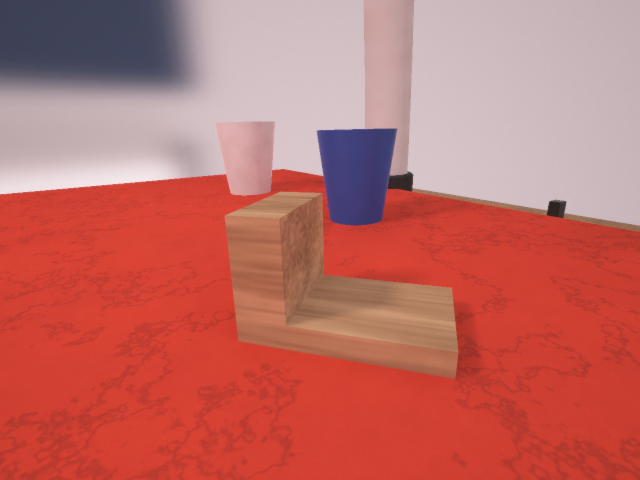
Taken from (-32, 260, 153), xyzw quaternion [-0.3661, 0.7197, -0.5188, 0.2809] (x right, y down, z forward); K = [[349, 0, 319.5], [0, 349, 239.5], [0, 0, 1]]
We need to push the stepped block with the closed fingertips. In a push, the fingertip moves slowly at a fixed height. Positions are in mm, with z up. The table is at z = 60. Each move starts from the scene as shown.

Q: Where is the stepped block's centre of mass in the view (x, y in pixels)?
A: (316, 280)

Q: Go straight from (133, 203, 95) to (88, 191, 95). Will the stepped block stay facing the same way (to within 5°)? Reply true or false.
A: false

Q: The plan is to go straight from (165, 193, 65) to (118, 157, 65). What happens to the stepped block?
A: It slides, and turns clockwise by about 35° (seen from above).

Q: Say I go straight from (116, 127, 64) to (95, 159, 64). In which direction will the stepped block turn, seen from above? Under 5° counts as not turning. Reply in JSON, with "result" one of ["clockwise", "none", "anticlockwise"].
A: {"result": "clockwise"}

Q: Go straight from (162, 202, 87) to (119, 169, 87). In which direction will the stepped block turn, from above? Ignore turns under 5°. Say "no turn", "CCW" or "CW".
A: CW

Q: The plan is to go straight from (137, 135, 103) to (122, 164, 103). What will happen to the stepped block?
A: It slides, and turns counterclockwise by about 10° (seen from above).

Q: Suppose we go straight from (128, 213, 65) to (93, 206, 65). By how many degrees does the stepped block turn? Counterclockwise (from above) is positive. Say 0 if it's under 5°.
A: 33

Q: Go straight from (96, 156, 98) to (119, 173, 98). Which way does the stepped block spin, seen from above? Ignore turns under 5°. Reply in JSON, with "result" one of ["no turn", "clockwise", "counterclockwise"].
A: {"result": "counterclockwise"}

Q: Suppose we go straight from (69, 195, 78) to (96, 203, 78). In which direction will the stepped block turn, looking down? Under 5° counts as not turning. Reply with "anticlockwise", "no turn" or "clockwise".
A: clockwise

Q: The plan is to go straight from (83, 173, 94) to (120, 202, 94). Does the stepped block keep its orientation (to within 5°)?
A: No

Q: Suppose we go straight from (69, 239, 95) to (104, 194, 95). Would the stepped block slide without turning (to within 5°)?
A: No
